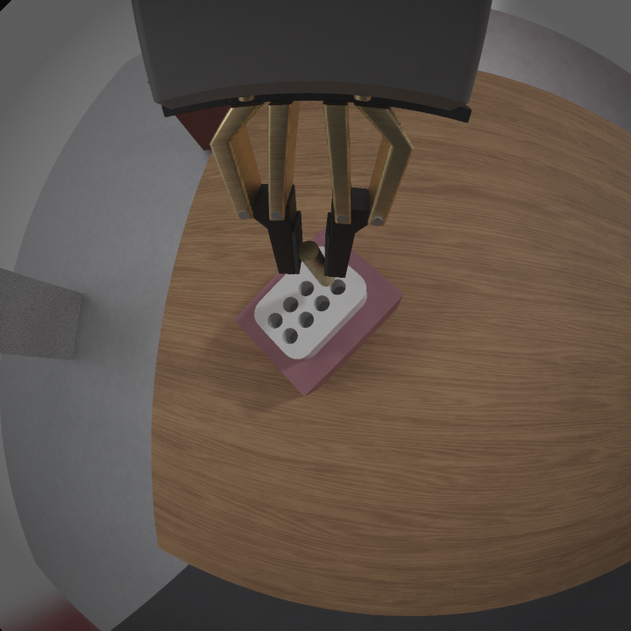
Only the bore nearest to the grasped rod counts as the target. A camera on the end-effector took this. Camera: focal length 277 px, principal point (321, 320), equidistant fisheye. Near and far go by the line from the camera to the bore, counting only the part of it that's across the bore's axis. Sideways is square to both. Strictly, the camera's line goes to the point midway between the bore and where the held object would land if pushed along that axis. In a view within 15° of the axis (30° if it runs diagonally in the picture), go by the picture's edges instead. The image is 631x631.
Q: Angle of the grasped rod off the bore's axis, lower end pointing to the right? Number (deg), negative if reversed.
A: +2
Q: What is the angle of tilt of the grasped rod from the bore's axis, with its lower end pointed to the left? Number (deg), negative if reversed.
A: -2
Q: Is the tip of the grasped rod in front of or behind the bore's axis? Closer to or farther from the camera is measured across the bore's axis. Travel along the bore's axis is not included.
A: Behind
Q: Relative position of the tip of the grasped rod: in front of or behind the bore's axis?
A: Behind
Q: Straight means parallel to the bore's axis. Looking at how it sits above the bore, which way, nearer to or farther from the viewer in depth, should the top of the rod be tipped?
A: Toward the viewer
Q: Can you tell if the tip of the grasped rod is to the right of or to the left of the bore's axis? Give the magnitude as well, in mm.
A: Left, 4.3 mm
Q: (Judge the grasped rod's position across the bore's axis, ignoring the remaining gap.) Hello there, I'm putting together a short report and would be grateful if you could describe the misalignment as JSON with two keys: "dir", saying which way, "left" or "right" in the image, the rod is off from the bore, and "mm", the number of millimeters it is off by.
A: {"dir": "left", "mm": 4.3}
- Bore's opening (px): (337, 287)
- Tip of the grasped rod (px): (326, 278)
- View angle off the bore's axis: 17°
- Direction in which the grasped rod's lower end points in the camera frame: [0.23, 0.17, 0.96]
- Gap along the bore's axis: 17.6 mm
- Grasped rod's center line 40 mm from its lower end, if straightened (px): (314, 256)
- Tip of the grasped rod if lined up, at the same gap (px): (334, 279)
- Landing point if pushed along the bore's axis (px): (330, 285)
